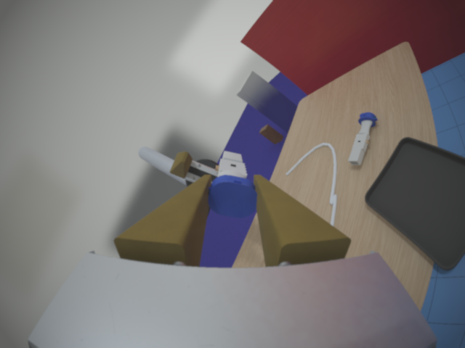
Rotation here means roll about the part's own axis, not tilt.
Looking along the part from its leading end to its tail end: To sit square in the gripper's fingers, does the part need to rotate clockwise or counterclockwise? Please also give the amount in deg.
clockwise, 13°

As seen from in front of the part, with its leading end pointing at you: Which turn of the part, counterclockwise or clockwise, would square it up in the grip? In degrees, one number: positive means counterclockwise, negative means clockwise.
-13

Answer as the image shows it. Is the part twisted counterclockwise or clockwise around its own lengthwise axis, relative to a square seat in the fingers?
clockwise
